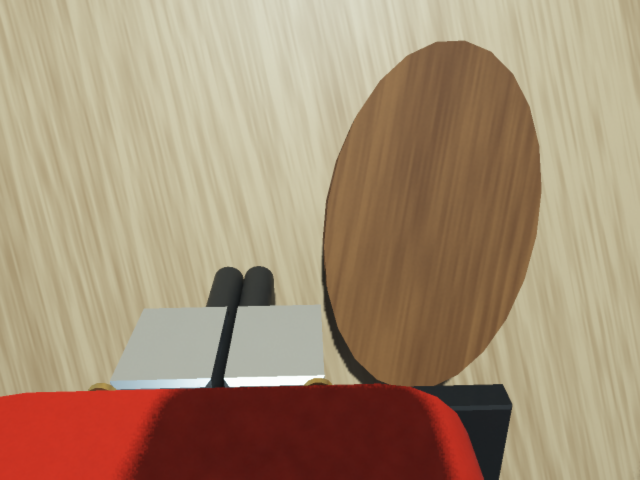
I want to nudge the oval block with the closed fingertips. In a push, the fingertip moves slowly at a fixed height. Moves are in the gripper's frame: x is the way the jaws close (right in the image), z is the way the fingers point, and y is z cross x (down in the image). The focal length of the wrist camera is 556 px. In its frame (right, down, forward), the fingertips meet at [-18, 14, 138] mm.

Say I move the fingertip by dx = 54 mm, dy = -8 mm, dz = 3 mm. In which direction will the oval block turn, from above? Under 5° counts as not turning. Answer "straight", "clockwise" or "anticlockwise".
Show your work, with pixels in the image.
The push goes from [245, 297] to [461, 259].
In the image, it goes mostly right.
The center of mass is at [425, 217].
The push's line passes below the center of mass.
Pushing right, below the center of mass, turns it counterclockwise.
Answer: anticlockwise

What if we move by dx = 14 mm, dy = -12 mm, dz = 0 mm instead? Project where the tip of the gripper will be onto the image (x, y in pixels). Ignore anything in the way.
[299, 254]

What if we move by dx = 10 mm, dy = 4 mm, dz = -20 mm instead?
[286, 363]
